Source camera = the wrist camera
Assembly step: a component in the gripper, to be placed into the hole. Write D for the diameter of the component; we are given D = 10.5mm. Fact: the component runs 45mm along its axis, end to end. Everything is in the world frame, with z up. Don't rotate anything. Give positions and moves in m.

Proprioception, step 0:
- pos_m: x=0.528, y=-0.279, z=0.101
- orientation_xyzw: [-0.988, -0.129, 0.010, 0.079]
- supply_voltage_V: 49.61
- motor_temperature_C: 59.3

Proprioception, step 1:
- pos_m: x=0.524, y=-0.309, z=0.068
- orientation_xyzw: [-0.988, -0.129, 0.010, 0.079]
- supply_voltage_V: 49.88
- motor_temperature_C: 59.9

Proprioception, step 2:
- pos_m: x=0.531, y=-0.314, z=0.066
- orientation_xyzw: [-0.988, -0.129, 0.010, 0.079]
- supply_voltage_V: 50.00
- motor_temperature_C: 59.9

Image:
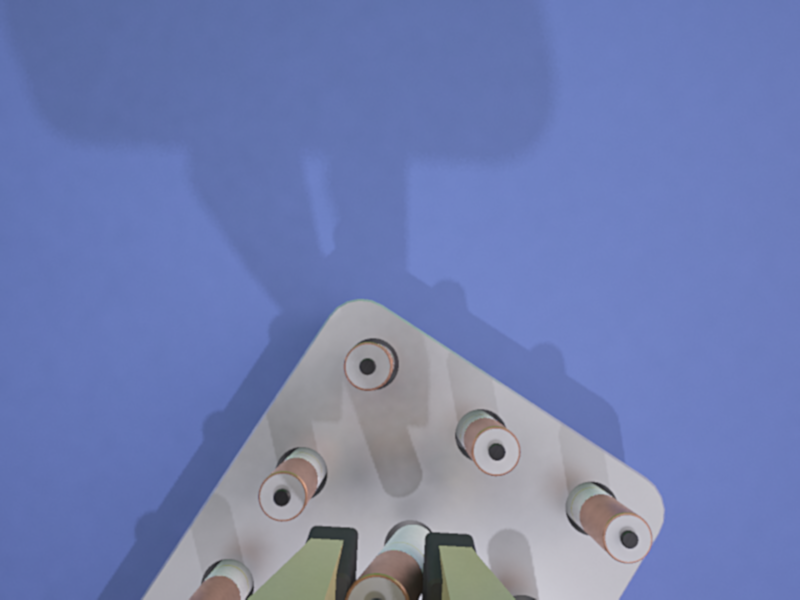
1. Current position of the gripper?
x=0.531, y=-0.314, z=0.066
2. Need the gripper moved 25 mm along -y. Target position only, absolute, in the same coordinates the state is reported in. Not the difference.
x=0.531, y=-0.339, z=0.066
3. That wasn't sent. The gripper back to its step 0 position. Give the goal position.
x=0.528, y=-0.279, z=0.101
